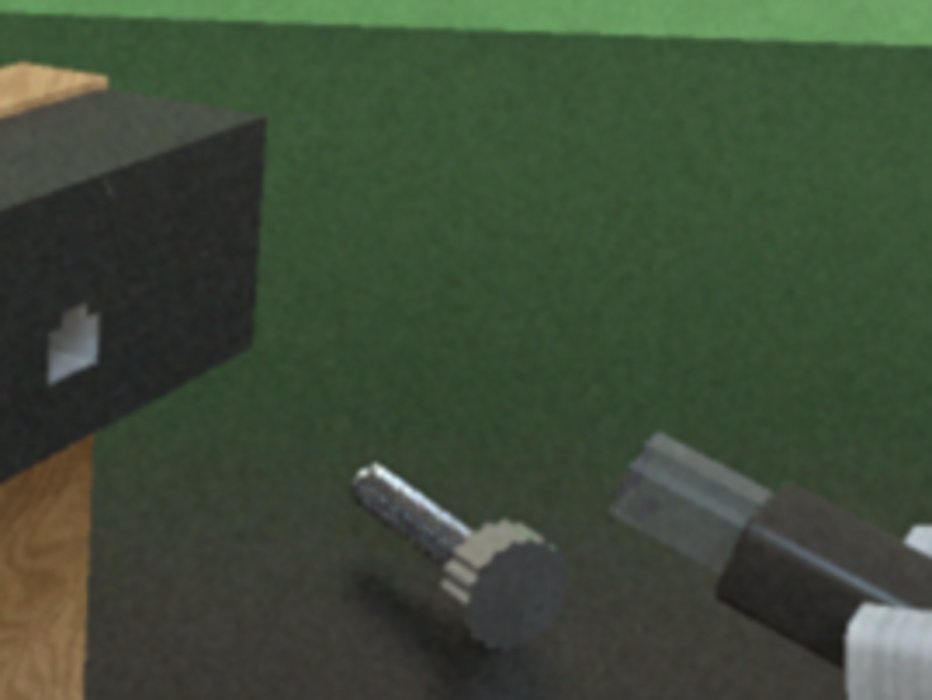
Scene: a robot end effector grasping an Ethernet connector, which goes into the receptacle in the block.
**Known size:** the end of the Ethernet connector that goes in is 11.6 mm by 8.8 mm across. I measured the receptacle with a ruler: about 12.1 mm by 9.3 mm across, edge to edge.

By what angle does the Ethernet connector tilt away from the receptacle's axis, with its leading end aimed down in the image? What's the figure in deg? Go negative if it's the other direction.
-15
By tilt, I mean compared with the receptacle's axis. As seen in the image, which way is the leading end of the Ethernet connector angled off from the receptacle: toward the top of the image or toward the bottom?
top
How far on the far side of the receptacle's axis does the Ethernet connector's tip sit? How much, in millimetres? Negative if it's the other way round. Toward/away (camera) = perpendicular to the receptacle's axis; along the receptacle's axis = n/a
1.8
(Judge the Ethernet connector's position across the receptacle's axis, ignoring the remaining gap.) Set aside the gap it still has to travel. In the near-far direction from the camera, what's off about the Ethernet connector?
It's too far from the camera.
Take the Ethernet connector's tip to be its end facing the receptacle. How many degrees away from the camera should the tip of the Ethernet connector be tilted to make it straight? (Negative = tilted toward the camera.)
5°
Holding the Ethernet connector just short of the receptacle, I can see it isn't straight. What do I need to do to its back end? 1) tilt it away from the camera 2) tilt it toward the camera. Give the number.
2
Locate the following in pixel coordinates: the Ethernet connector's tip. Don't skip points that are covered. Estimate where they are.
(634, 475)
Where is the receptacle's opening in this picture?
(73, 348)
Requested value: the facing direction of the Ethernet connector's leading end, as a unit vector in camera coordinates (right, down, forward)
[-0.77, -0.44, 0.45]
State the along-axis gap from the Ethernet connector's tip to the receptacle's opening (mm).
80.0 mm
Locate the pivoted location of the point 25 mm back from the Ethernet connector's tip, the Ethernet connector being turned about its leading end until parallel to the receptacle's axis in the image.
(847, 527)
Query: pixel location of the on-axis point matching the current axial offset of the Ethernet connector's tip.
(628, 484)
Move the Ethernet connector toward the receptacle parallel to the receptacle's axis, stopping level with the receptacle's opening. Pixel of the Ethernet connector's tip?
(82, 341)
